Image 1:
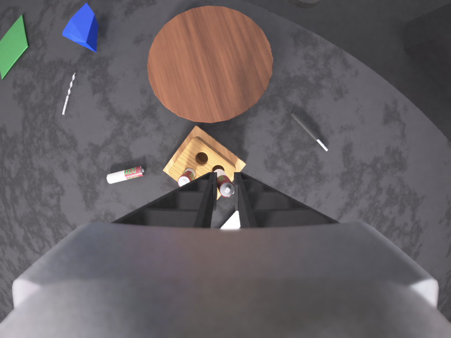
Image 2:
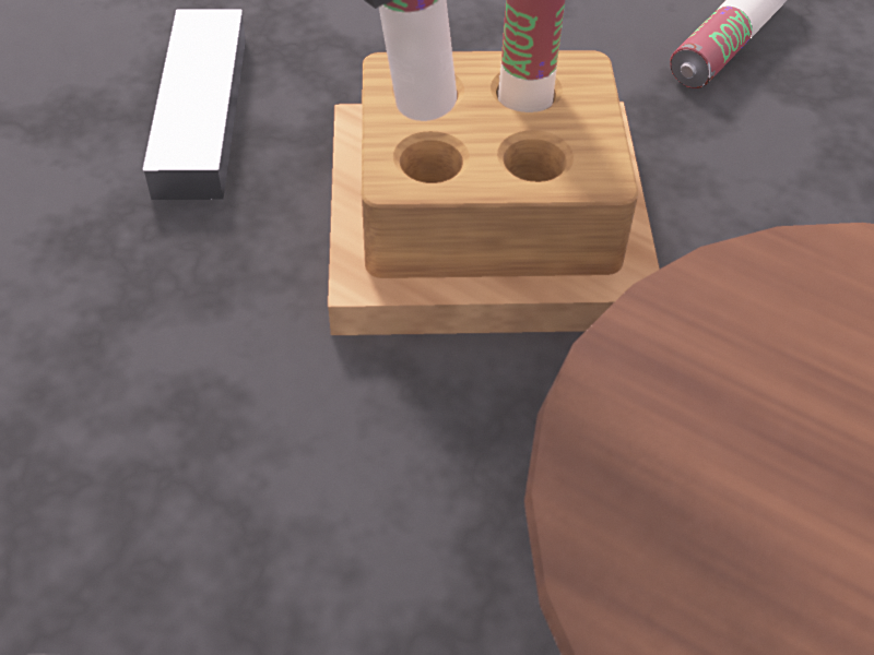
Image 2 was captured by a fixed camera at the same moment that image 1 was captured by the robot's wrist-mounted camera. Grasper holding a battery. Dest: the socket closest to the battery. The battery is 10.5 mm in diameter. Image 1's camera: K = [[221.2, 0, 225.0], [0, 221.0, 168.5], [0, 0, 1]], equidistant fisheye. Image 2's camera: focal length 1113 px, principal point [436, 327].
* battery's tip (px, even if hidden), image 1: [218, 175]
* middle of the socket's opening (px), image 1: [218, 171]
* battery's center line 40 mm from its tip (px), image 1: [226, 187]
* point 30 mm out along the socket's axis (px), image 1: [216, 179]
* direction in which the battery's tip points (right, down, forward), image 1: [-0.15, -0.19, 0.97]
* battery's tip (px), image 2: [426, 100]
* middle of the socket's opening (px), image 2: [431, 156]
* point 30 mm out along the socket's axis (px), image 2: [433, 16]
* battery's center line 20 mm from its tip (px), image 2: [413, 8]
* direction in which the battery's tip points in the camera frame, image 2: [0.10, 0.54, 0.83]
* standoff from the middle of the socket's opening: 13.4 mm
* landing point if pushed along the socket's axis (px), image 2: [425, 158]
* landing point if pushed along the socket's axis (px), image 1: [219, 171]
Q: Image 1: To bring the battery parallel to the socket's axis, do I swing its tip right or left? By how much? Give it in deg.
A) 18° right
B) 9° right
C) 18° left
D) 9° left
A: B
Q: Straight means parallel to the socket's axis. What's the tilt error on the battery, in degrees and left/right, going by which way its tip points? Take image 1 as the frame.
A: 9° left
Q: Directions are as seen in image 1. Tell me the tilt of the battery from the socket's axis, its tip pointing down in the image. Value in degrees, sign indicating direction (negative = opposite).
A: 0
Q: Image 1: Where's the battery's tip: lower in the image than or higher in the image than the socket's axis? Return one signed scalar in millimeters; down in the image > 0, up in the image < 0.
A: +0.3
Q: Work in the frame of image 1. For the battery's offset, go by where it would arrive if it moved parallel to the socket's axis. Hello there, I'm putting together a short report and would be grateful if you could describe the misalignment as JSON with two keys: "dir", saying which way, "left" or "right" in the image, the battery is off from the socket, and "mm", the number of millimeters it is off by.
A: {"dir": "right", "mm": 1.1}
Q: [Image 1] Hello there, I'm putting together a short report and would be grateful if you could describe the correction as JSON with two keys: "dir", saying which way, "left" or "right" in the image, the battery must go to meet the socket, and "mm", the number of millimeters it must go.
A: {"dir": "left", "mm": 1.1}
